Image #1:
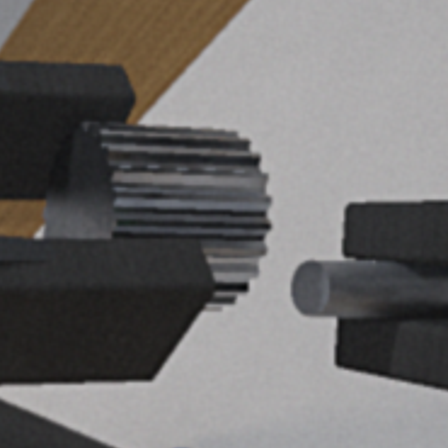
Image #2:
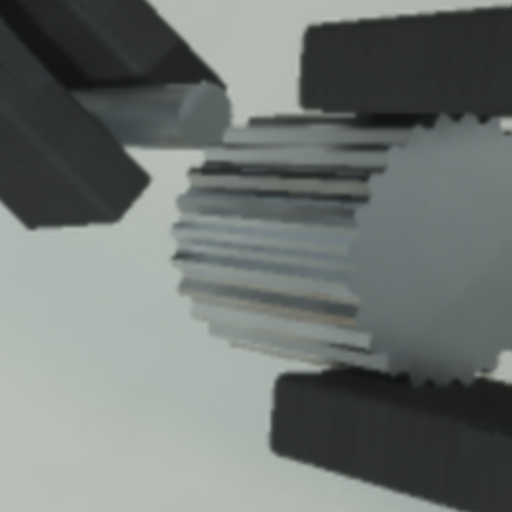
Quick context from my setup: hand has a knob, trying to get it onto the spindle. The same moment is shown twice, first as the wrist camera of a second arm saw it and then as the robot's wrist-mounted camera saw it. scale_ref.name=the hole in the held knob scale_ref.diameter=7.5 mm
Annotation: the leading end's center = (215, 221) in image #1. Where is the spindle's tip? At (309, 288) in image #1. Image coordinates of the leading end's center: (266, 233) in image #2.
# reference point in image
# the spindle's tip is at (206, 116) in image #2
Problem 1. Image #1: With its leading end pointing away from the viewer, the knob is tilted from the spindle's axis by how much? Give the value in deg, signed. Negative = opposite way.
0
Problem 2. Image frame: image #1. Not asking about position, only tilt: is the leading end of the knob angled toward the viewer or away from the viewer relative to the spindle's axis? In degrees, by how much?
0°
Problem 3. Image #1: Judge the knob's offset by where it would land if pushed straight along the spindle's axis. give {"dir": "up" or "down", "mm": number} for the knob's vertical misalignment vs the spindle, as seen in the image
{"dir": "up", "mm": 8.4}
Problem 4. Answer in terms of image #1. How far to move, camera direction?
8.4 mm toward the camera.
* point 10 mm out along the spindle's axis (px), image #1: (237, 287)
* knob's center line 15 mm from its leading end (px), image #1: (109, 218)
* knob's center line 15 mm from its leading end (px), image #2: (404, 247)
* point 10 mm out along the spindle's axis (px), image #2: (284, 115)
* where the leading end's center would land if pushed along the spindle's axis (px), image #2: (204, 227)
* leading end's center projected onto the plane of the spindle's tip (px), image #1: (269, 223)
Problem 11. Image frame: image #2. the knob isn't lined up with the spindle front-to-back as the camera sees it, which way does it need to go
forward, toward the camera
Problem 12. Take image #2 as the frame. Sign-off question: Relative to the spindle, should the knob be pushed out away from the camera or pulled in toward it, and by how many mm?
In toward the camera, 1.0 mm
